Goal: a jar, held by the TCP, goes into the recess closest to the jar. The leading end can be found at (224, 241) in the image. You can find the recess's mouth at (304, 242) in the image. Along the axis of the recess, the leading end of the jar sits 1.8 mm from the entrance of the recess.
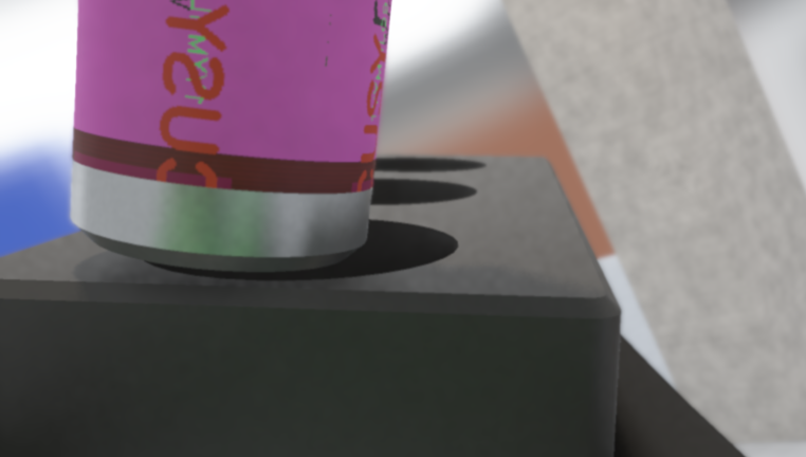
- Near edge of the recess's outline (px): (314, 279)
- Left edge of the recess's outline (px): (140, 248)
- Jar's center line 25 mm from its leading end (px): (241, 18)
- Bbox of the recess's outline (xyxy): [139, 217, 458, 280]
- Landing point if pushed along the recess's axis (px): (225, 256)
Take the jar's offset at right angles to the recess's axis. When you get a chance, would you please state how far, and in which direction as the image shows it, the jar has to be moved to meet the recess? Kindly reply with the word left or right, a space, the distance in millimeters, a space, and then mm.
right 9.4 mm
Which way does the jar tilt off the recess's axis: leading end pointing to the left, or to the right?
Left
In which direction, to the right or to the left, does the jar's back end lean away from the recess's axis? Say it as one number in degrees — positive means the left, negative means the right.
-7
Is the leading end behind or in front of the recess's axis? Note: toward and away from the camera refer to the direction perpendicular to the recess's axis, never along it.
In front
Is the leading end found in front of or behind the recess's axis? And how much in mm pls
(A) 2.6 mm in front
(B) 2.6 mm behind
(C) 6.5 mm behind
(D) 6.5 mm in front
D
